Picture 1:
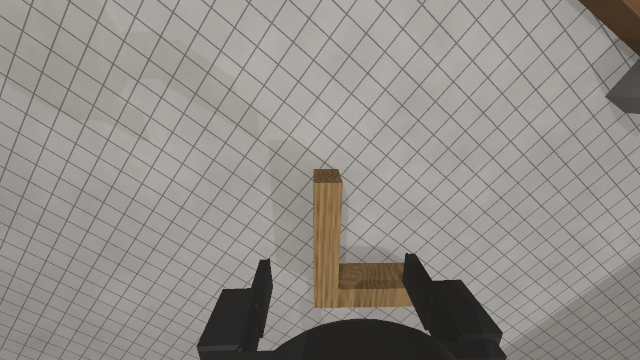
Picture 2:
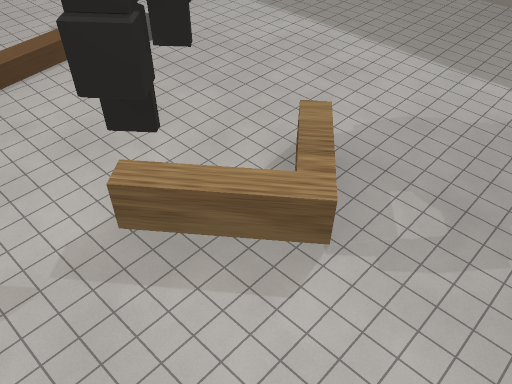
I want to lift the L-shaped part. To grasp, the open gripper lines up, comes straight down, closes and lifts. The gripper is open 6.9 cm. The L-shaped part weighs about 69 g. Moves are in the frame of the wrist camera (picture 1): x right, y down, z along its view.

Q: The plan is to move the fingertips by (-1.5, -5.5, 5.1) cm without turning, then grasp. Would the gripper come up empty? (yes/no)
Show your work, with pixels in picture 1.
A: Open fingertips: (265, 170) and (359, 167)
Their height above the table: 1.6 cm
Way in: clear.
The fingers overlap it by 1.6 cm from their tips.
Width at the pads: 1.9 cm
Once gripped, the pads press on it head-on.
Weight: about 69 g
Center of mass: (345, 257), 7.6 cm horizontally from the middle of where it's gripped
The pads can hold that.
Answer: no

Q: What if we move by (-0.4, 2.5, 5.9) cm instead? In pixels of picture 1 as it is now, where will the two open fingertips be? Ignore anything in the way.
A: (282, 275) and (372, 271)

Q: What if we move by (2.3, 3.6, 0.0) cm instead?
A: (316, 341) and (447, 335)
